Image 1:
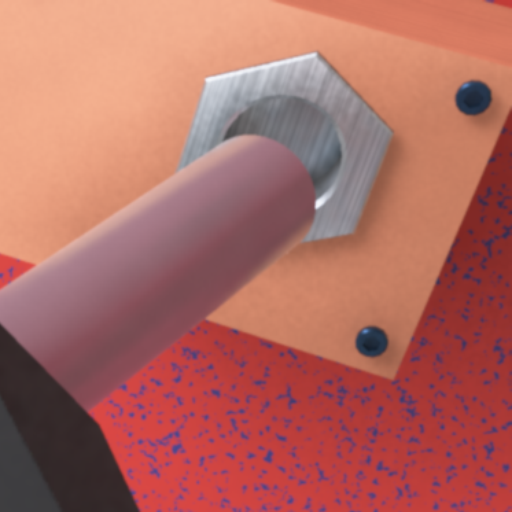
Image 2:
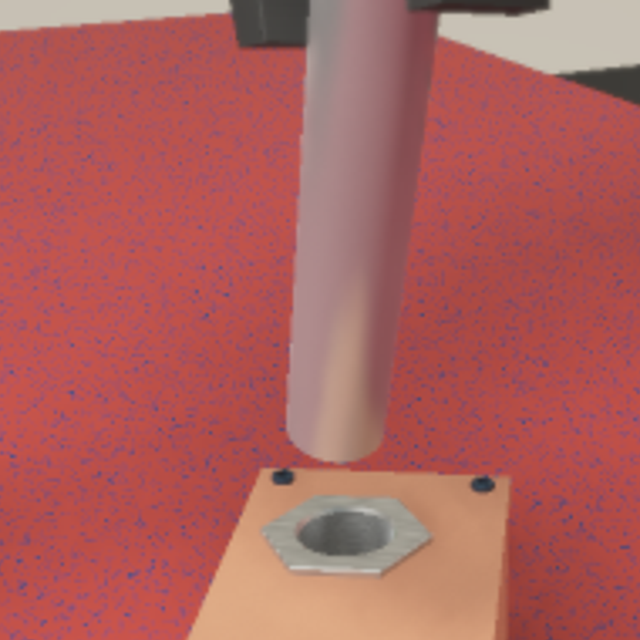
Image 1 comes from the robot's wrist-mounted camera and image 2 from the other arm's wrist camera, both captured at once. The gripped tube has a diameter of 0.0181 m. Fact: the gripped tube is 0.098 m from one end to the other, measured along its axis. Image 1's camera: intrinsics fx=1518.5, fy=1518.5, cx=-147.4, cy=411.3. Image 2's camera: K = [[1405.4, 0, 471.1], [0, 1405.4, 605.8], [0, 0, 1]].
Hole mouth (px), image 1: x=279, y=157
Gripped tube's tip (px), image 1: x=256, y=196
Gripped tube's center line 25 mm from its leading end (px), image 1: x=167, y=260
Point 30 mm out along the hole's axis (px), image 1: x=258, y=221
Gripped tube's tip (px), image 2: x=335, y=426
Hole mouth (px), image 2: x=346, y=530
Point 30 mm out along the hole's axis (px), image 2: x=339, y=386
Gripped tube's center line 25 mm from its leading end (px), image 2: x=345, y=322
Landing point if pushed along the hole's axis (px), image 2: x=340, y=533
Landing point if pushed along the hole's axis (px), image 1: x=272, y=150
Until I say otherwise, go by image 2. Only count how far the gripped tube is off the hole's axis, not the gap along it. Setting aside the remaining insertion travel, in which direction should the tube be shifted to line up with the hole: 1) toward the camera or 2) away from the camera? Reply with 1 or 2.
2
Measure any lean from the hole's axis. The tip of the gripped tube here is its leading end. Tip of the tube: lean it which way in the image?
Right
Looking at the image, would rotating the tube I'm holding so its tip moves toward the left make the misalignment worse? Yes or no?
Yes
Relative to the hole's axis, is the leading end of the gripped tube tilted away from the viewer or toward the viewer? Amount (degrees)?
20.3 degrees away
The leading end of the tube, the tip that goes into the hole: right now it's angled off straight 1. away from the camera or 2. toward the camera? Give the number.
1
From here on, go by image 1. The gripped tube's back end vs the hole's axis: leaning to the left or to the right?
Left
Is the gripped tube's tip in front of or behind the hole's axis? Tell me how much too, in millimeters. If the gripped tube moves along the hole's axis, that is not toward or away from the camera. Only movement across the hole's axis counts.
0.9 mm in front
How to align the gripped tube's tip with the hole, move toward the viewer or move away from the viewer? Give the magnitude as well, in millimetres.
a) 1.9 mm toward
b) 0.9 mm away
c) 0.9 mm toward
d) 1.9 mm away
b
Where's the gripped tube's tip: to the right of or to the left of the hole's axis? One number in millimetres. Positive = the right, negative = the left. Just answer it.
-1.4
